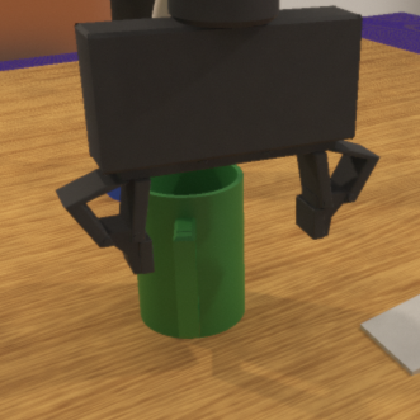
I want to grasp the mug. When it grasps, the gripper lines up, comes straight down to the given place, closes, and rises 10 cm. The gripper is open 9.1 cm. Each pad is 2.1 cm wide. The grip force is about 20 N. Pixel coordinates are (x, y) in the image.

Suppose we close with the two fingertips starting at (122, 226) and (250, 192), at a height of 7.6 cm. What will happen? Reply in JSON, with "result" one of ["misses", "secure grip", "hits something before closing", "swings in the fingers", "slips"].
{"result": "secure grip"}
